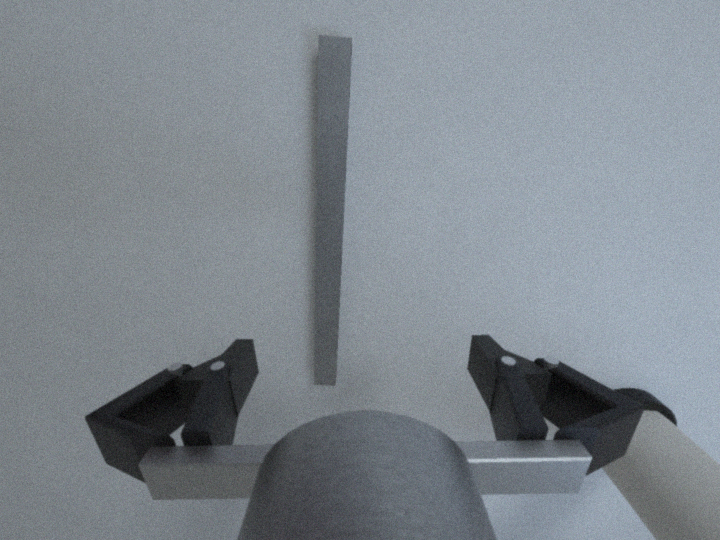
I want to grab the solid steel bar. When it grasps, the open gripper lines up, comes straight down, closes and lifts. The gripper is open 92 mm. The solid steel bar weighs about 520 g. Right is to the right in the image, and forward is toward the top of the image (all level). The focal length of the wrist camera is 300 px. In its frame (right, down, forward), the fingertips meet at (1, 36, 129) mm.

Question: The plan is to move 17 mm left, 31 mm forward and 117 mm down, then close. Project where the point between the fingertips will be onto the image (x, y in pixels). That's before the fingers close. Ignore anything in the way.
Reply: (338, 223)

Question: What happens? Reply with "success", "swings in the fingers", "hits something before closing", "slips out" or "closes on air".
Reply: success

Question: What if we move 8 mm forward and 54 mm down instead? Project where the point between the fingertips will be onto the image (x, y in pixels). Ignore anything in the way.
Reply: (361, 285)

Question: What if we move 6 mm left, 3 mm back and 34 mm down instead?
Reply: (350, 318)

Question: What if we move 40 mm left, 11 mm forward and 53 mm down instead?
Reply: (292, 282)

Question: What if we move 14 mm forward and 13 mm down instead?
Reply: (362, 311)
